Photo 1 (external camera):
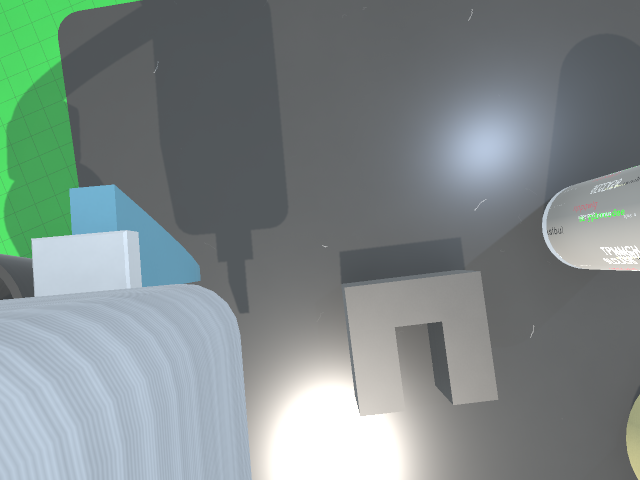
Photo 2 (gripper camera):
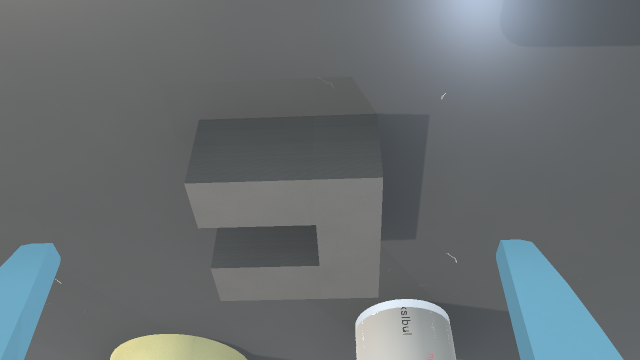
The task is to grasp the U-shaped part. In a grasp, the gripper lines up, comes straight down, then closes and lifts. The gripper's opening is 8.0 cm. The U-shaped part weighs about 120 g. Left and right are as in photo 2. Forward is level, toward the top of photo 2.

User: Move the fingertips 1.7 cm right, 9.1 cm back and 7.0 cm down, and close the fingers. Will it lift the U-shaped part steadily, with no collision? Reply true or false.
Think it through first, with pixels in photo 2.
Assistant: Open fingertips: (239, 249) and (452, 247)
Their height above the table: 3.8 cm
Way in: clear.
Between the pads: nothing. They close 0.4 cm short of it.
Answer: false

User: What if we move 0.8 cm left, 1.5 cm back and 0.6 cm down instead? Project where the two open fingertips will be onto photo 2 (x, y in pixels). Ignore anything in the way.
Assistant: (48, 272) and (435, 269)
